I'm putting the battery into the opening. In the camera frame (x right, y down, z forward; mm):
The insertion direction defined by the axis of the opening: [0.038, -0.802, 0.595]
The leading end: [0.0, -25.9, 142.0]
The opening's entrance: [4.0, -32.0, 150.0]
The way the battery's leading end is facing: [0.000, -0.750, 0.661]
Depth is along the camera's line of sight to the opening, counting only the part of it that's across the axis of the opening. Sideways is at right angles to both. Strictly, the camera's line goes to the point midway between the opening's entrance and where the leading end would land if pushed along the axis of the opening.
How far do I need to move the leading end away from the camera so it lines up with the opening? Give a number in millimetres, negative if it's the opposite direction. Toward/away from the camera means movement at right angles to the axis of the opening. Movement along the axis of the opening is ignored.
3

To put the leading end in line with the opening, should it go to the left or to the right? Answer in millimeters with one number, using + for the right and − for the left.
4

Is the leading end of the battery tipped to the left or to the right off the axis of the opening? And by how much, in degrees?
Left, 2°

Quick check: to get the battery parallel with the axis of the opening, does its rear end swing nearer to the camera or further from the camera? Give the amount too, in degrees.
Further, 5°
